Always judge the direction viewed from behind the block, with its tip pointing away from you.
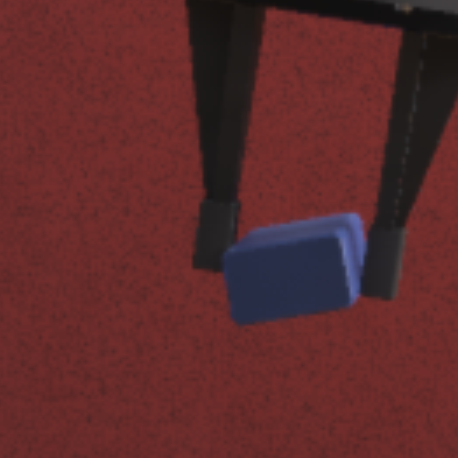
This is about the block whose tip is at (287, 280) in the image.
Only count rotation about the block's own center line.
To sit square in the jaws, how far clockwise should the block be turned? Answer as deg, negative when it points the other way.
-19
